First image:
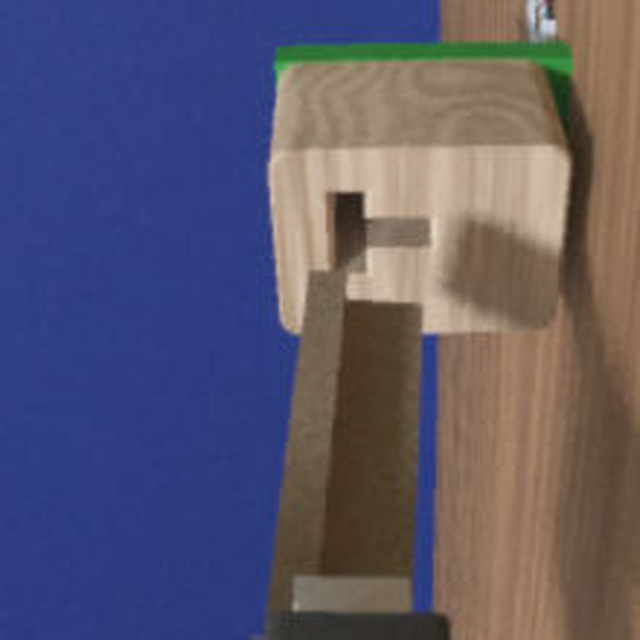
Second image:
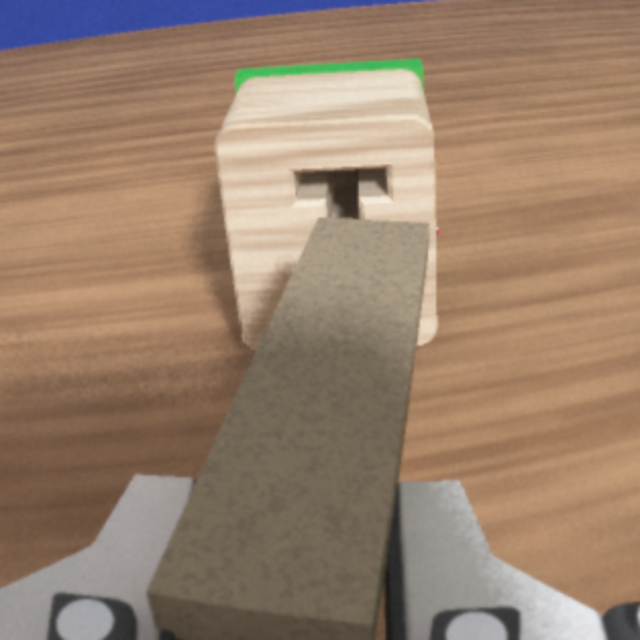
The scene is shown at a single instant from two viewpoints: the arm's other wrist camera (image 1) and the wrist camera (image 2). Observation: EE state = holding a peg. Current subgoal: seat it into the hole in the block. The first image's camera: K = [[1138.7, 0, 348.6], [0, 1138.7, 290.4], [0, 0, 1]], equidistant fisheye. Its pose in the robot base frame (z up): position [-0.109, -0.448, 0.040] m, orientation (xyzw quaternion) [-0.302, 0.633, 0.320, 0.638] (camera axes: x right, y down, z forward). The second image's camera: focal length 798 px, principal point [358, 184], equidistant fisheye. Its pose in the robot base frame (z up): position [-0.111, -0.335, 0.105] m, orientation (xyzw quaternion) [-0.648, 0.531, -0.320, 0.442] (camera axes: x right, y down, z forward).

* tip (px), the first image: [365, 313]
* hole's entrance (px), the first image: [382, 236]
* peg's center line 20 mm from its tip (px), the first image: [357, 416]
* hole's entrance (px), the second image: [343, 213]
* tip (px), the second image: [373, 270]
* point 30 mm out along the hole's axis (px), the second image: [339, 296]
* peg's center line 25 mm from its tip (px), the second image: [351, 353]
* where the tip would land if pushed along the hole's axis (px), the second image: [370, 197]
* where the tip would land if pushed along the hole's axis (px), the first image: [363, 210]

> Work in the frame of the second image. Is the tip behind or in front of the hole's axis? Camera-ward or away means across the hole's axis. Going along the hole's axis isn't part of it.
in front

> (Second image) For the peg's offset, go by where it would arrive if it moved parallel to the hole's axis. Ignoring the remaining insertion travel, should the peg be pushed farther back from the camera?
Yes.

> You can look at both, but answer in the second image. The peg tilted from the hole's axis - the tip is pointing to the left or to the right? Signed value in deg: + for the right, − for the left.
+8

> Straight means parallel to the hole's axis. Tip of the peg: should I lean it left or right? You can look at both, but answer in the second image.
Left.

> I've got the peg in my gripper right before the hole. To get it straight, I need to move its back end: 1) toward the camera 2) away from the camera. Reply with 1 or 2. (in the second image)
2

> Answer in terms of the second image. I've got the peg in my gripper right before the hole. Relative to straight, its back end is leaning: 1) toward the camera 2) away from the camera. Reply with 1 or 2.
1
